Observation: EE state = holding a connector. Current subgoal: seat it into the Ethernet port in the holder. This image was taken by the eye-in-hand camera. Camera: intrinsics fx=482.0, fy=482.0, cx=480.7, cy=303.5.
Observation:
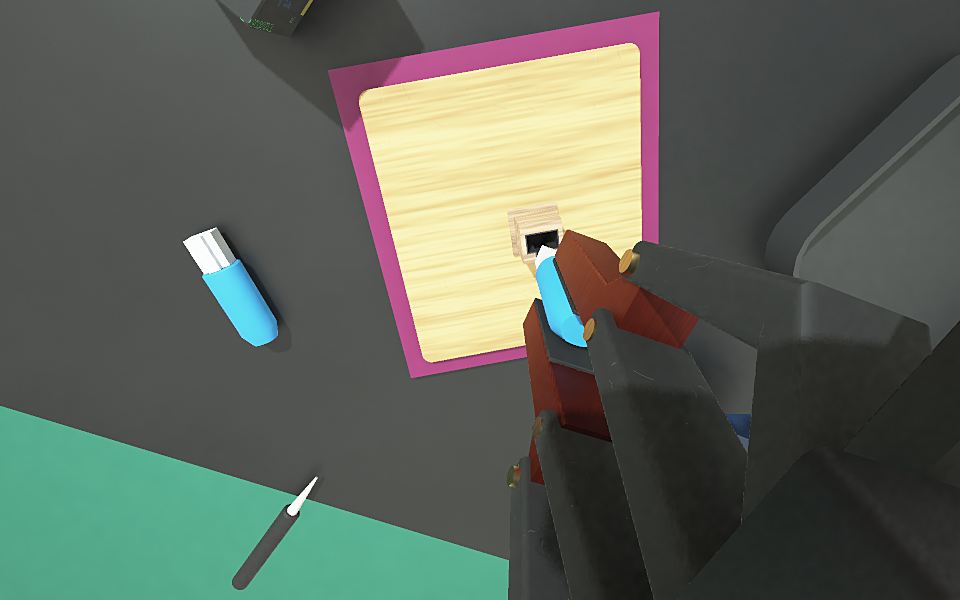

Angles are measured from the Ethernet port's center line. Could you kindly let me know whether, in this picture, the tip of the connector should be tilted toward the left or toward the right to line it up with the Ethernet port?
The tip should be tilted toward the left.
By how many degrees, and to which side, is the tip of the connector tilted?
4.5° to the right
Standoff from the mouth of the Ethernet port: 18.8 mm
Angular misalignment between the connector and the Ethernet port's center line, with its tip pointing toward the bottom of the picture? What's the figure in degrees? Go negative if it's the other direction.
-0.6
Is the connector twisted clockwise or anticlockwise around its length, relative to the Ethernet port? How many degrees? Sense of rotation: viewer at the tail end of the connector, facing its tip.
Clockwise, 29.4°
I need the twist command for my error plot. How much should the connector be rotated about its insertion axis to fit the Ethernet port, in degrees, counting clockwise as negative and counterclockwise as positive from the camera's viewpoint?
29.4°
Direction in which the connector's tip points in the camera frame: [-0.01, -0.44, 0.90]
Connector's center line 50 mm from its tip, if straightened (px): (596, 325)
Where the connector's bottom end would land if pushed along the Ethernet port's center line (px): (542, 241)
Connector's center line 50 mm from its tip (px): (580, 327)
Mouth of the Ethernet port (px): (542, 241)
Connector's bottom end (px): (553, 258)
